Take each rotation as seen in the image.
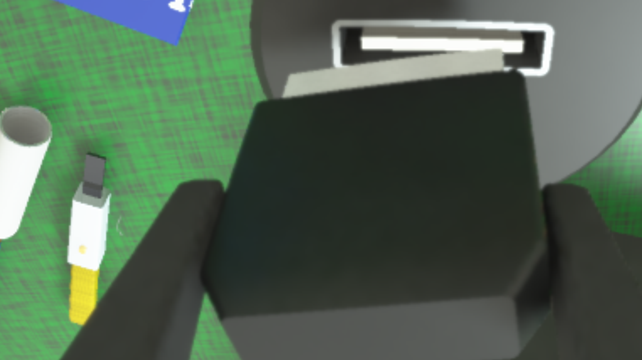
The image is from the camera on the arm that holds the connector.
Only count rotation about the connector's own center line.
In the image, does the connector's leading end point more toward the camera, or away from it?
Away
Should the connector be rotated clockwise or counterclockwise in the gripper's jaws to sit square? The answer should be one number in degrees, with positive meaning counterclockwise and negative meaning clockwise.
-10
